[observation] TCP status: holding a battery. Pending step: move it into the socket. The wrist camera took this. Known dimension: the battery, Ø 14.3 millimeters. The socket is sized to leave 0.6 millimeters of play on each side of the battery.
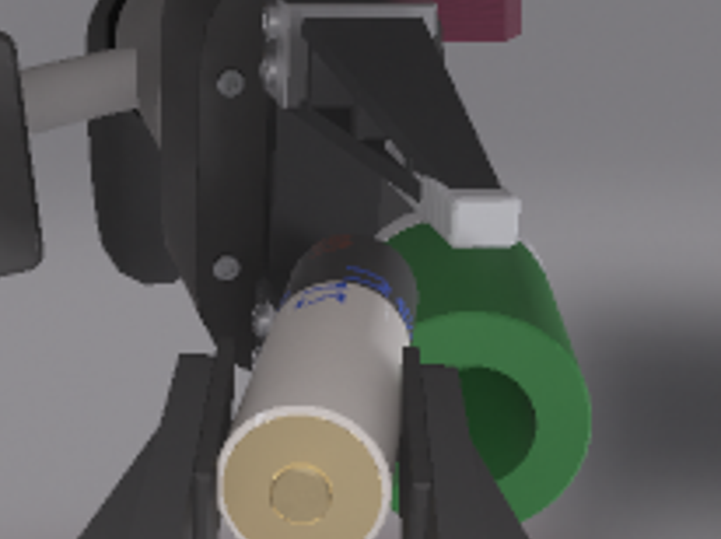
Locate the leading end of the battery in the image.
x=353, y=295

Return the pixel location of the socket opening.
x=469, y=427

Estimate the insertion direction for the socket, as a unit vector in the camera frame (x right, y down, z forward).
[0.02, -0.33, 0.94]

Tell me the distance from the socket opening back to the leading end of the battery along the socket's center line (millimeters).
3.9 mm

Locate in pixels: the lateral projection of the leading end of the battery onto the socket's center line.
x=472, y=441

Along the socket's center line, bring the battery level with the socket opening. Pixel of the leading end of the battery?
x=353, y=282

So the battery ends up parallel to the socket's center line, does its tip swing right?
No

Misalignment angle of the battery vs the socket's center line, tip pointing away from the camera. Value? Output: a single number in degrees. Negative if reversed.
3

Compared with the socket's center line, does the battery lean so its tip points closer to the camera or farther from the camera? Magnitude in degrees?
Farther, 3°

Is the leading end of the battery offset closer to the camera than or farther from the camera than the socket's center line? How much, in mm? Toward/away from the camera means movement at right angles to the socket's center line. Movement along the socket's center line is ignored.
Closer, 19.3 mm

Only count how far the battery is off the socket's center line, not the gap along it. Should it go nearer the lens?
No

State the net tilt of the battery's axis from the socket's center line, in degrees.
5°

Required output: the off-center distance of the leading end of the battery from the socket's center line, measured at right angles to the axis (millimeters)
22.5 mm
